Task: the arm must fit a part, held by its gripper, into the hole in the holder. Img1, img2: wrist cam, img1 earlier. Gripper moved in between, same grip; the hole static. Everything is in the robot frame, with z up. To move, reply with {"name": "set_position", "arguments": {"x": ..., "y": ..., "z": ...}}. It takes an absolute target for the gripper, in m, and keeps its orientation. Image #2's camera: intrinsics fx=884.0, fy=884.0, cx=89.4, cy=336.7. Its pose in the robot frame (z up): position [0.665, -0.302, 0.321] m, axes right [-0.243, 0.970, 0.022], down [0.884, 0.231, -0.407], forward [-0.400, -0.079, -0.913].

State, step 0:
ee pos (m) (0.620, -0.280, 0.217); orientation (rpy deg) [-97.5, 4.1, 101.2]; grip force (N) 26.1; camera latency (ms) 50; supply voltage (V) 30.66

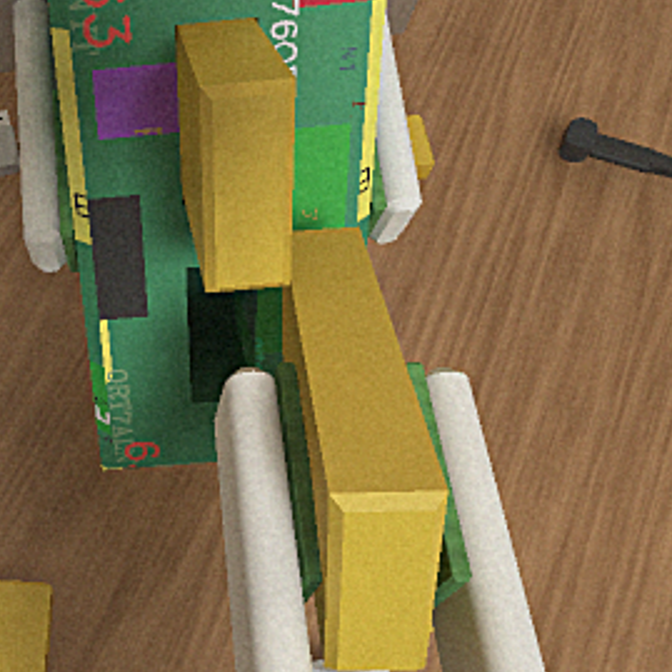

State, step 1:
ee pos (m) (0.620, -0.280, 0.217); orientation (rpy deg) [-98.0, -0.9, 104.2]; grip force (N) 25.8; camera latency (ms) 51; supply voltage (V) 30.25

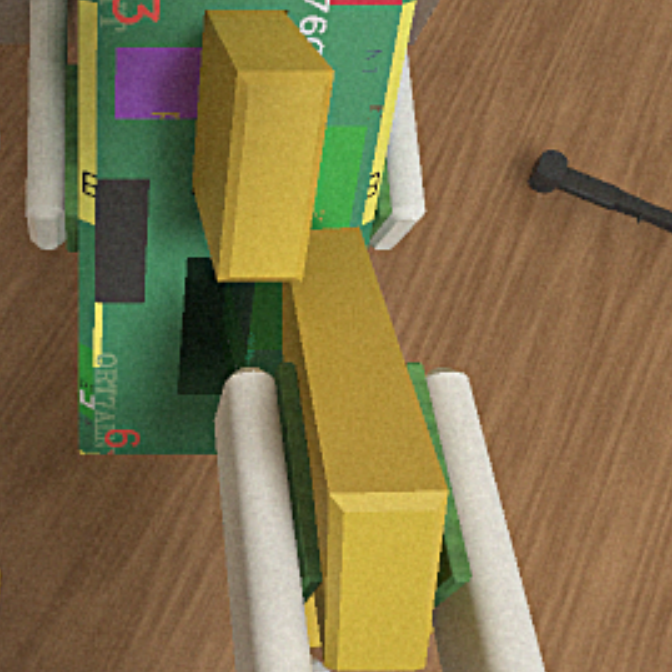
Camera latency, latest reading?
51 ms

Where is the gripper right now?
(0.620, -0.280, 0.217)

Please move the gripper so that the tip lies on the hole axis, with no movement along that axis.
{"name": "set_position", "arguments": {"x": 0.629, "y": -0.291, "z": 0.208}}
